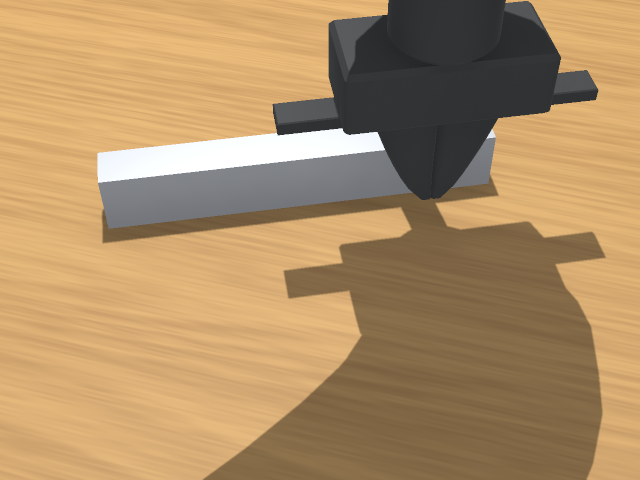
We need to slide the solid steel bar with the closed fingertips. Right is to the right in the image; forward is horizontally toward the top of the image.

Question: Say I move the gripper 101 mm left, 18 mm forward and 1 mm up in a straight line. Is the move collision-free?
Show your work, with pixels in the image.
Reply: Path of the gripper's tip: [427, 188] to [196, 159]
Height above the table: 23 mm to 24 mm
After 43 mm, a finger hits the solid steel bar at [338, 155].
Answer: No.
